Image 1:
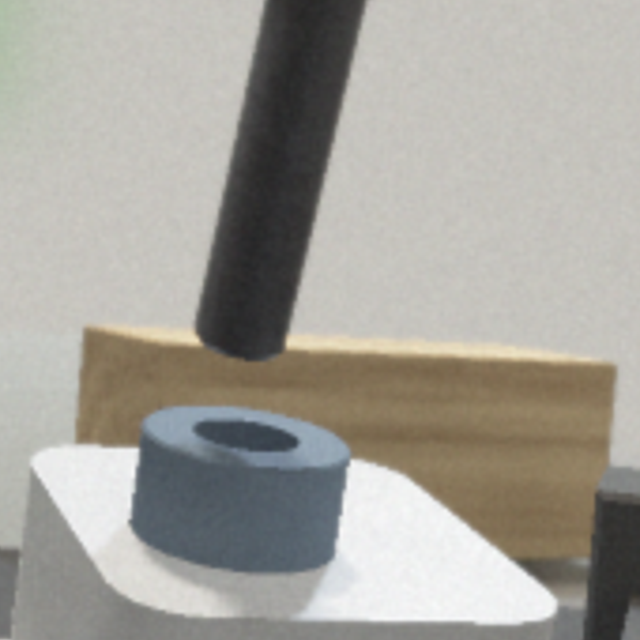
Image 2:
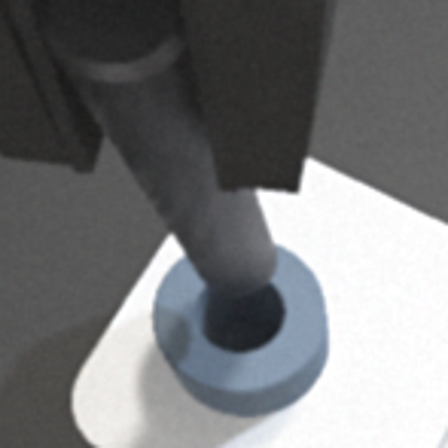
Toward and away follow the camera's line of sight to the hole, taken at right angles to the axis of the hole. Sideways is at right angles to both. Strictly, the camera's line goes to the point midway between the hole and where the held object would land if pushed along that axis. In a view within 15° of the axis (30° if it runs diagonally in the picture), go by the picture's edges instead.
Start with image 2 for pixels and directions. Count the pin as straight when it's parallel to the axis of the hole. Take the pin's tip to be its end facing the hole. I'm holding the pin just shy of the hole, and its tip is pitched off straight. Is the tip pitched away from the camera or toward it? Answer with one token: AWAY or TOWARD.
AWAY

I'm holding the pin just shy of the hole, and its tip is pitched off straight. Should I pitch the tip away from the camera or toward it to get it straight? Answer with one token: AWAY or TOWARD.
TOWARD

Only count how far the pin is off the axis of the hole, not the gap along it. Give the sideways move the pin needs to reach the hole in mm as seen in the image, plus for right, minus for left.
-2 mm

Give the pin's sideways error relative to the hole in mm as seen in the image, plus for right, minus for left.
+2 mm

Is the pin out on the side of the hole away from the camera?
Yes

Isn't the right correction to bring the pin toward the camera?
Yes

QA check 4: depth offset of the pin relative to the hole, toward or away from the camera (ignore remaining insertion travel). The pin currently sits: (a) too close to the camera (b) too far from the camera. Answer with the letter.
b

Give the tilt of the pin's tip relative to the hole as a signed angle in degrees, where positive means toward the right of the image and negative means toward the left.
+3°

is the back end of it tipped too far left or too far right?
left

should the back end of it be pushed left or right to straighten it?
right
